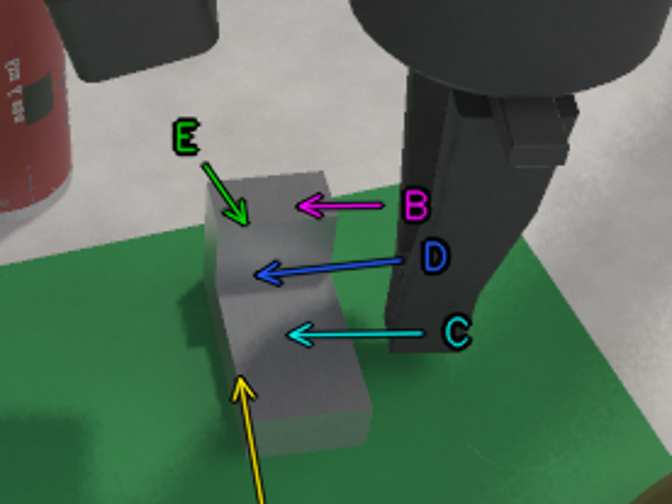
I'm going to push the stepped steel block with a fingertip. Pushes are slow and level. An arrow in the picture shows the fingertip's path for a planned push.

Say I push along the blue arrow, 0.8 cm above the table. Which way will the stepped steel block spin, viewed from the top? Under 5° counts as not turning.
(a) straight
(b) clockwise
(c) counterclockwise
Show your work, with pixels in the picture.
The push goes from (401, 260) to (258, 275).
In the picture, it goes mostly left.
The center of mass is at (278, 308). Projected to the push's height, it's at (277, 321).
The push's line passes above the center of mass.
Pushing left, above the center of mass, turns it counterclockwise.
Answer: c
